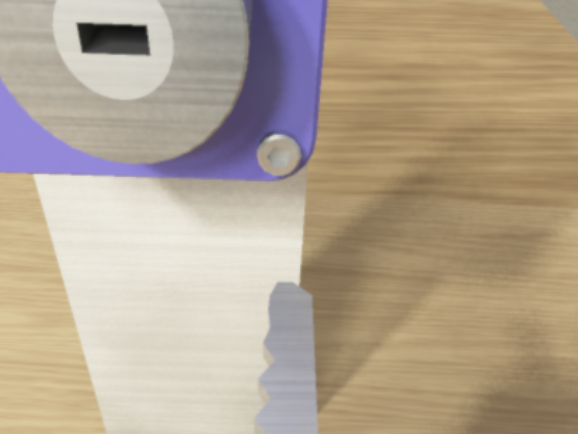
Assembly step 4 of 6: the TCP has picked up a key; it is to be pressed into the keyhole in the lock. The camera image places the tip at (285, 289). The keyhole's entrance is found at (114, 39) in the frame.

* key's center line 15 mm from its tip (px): (285, 364)
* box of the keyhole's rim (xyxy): [75, 22, 150, 55]
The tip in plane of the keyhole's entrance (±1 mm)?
no
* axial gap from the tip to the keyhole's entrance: 6.2 mm
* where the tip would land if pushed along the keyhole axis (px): (285, 263)
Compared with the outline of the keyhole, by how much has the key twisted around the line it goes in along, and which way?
Anticlockwise, 2°.
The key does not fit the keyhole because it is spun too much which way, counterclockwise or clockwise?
counterclockwise
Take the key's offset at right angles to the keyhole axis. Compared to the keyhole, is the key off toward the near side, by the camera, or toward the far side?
Toward the far side, 25.9 mm.
